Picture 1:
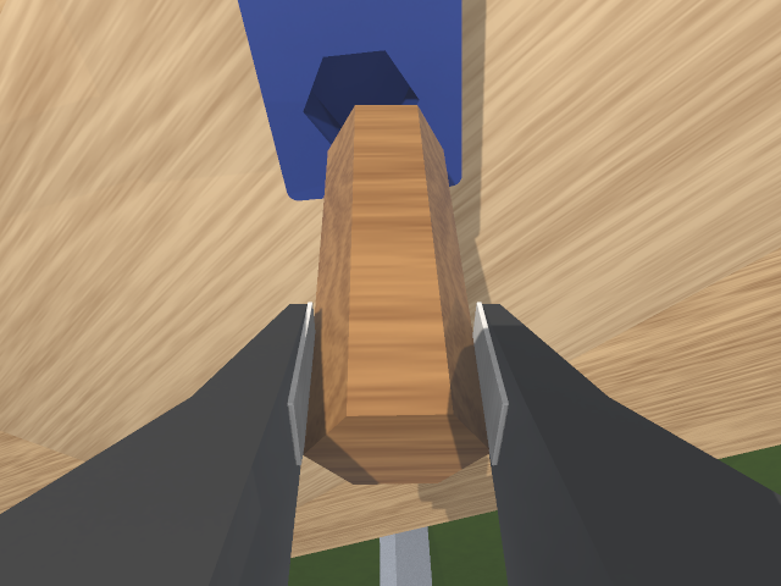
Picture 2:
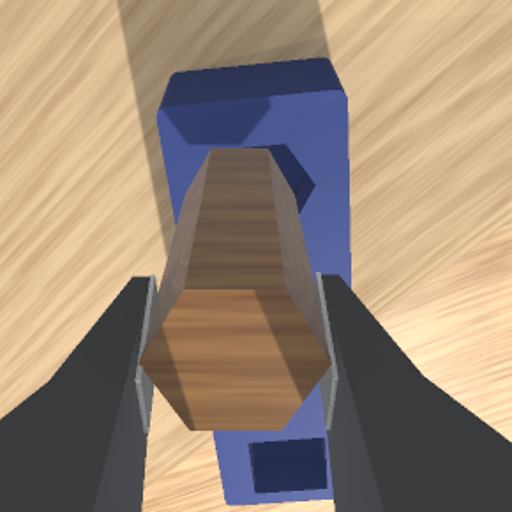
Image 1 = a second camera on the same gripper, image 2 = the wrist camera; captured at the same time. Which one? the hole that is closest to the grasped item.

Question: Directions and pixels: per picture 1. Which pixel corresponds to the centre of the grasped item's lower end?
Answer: [385, 150]

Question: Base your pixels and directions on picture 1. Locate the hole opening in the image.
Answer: [360, 105]

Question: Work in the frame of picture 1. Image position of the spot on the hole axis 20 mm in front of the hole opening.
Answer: [359, 135]

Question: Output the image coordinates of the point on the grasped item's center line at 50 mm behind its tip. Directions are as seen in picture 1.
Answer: [390, 277]

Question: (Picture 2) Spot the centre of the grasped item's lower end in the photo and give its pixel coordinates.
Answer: [239, 195]

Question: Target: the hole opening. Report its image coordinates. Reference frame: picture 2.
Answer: [262, 190]

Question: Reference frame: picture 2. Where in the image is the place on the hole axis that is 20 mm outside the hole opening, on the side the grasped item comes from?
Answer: [263, 217]

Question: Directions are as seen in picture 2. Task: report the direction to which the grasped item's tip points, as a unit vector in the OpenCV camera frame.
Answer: [0.00, -0.40, 0.92]

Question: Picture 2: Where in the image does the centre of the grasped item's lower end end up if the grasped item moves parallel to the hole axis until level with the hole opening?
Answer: [240, 172]

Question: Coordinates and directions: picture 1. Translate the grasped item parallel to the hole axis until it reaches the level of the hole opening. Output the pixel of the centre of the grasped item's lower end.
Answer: [384, 125]

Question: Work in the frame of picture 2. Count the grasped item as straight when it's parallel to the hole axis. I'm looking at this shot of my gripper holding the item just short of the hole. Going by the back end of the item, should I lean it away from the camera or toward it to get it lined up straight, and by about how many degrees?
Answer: Away from the camera, 7°

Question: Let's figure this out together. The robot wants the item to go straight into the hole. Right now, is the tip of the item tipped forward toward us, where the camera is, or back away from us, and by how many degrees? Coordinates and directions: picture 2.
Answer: Back away from us, 7 degrees.

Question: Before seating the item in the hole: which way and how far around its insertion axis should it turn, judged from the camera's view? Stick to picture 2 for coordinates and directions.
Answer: counterclockwise 6°

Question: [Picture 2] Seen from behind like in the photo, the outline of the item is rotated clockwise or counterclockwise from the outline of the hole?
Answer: clockwise

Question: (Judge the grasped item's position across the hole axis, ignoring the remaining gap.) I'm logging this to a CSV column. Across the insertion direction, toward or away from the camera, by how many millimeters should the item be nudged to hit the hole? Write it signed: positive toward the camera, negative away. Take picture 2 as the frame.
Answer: -6.5

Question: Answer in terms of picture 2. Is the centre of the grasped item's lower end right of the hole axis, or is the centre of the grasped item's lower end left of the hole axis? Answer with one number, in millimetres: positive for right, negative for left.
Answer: -7.2

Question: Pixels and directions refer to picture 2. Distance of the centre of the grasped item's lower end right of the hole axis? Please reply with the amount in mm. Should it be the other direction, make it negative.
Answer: -7.2

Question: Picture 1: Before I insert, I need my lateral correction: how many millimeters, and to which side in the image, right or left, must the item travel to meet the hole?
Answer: 7.4 mm, left

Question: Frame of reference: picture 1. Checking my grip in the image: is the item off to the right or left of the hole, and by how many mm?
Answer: Right, 7.4 mm
